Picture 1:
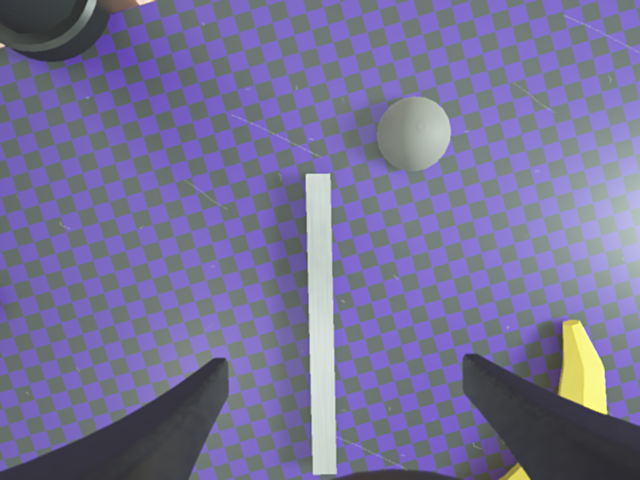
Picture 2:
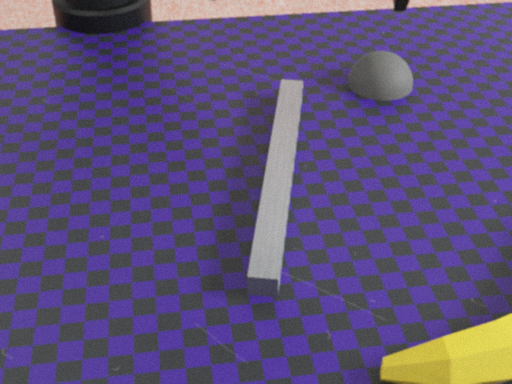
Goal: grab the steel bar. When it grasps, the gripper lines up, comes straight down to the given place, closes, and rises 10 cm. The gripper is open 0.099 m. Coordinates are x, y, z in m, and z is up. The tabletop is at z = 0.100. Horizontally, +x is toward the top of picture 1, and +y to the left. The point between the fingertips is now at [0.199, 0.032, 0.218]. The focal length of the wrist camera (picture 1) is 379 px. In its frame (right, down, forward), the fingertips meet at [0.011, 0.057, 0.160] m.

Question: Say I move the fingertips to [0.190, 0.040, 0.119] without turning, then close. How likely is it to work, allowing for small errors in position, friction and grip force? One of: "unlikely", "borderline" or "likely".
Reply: unlikely

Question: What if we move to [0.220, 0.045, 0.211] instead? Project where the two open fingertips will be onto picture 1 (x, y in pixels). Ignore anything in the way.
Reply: [202, 324] and [427, 320]
